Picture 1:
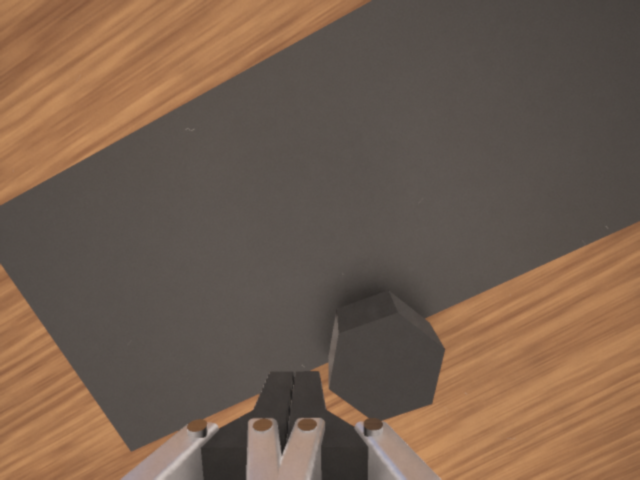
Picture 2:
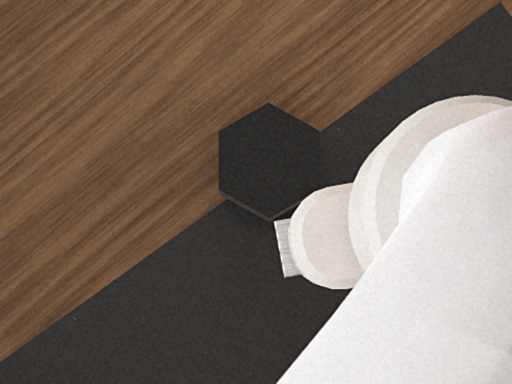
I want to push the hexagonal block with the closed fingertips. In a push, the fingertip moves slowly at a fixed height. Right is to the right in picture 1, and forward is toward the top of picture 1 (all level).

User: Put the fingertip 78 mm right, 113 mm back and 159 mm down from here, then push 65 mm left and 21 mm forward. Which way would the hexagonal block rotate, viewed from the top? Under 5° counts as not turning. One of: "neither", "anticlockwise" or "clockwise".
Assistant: clockwise
